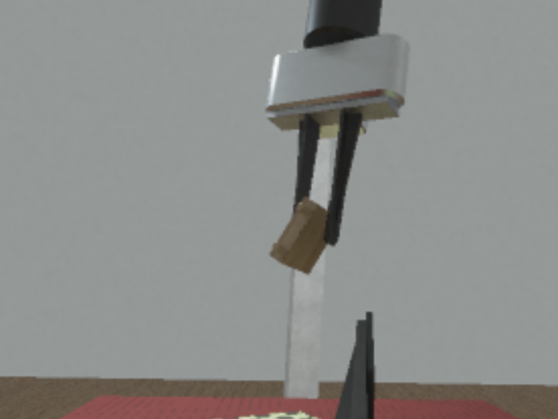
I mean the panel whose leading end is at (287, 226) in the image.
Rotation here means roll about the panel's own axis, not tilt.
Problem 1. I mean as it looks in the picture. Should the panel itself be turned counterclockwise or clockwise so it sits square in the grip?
Counterclockwise
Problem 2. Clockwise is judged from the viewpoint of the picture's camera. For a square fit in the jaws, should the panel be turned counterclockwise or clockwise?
Counterclockwise
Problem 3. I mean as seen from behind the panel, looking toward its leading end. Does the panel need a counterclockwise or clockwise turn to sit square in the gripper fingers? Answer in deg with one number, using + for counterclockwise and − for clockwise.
-28
